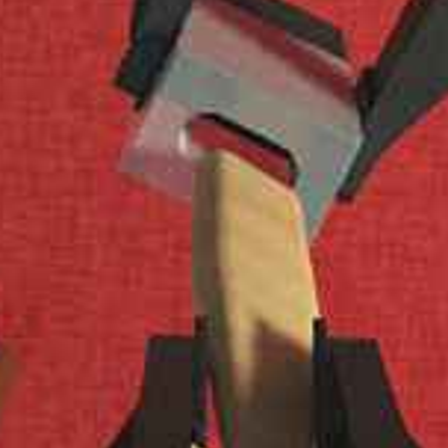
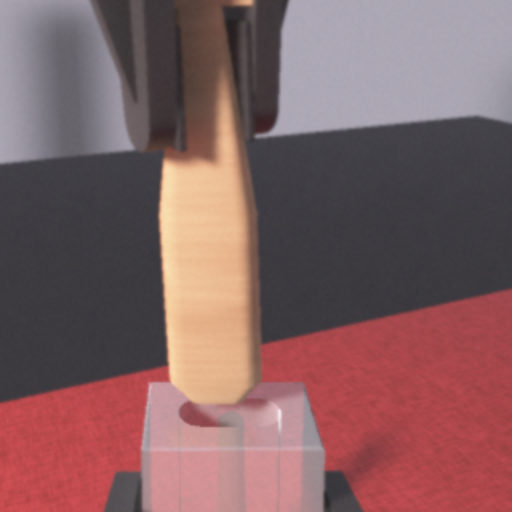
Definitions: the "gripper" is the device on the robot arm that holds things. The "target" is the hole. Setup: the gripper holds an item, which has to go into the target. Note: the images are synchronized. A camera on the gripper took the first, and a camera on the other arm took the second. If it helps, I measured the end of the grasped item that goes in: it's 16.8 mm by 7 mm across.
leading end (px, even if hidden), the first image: [246, 180]
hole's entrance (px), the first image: [239, 156]
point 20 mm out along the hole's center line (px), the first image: [233, 217]
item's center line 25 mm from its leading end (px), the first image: [252, 261]
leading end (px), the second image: [216, 396]
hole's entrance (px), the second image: [229, 412]
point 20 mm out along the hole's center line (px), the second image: [230, 308]
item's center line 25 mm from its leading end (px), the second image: [210, 269]
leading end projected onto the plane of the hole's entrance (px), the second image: [216, 405]
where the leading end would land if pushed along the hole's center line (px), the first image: [246, 176]

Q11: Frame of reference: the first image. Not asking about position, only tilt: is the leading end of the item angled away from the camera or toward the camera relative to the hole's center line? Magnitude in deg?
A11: away, 1°

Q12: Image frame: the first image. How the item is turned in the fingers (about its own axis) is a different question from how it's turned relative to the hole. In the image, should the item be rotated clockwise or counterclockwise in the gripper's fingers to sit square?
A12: counterclockwise

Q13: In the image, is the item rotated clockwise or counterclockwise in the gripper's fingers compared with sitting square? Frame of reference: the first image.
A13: clockwise

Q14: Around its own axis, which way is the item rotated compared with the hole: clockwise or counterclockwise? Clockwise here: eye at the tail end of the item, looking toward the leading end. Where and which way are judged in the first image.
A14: clockwise

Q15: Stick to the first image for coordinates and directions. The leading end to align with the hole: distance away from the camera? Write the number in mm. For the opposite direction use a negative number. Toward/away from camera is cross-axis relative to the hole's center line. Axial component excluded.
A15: -2.7

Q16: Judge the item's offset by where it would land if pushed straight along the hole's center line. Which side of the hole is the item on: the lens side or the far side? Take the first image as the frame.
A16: the far side

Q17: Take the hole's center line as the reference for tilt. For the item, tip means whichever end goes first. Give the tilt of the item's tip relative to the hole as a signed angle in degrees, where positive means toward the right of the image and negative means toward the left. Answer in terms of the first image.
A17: -3°

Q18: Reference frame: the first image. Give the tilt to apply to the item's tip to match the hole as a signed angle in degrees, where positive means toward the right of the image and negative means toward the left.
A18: +3°

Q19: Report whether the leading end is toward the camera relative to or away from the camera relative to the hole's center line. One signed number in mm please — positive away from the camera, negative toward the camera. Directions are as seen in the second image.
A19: 1.9

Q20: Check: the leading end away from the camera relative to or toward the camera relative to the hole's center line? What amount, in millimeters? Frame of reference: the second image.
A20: away, 1.9 mm
